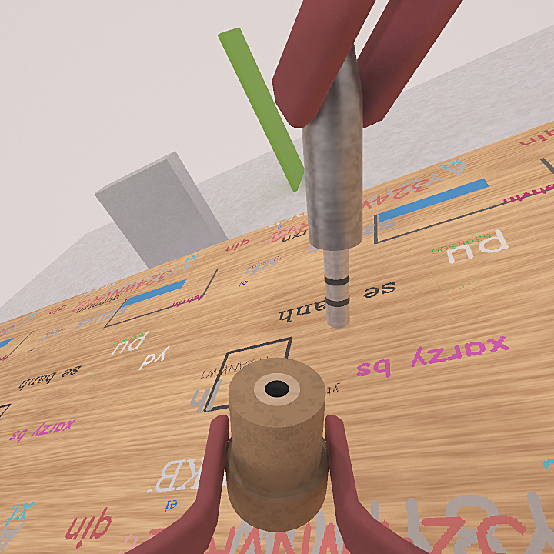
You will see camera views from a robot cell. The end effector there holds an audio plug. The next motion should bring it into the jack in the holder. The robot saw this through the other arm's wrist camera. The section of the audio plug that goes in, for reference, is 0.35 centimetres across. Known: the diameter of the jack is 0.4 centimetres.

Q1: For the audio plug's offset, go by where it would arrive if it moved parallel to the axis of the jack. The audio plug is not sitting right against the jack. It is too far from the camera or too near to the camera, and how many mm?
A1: Too far from the camera, by 2 mm.
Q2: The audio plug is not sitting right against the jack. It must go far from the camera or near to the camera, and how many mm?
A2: Near to the camera, by 2 mm.
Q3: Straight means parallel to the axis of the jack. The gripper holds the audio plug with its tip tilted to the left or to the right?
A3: The tip is tilted to the right.
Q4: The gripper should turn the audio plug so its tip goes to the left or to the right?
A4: So the tip goes to the left.
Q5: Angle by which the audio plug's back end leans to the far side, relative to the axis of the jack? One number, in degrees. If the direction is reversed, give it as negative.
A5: -1
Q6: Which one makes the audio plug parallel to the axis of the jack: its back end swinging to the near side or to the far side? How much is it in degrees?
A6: far side, 1°
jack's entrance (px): [277, 388]
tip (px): [338, 323]
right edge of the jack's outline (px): [289, 389]
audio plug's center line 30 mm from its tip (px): [331, 113]
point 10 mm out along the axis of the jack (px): [277, 339]
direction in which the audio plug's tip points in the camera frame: [0.10, 0.87, 0.48]
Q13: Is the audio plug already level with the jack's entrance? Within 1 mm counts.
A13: no
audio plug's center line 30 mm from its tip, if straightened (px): [356, 111]
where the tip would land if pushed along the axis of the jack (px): [333, 384]
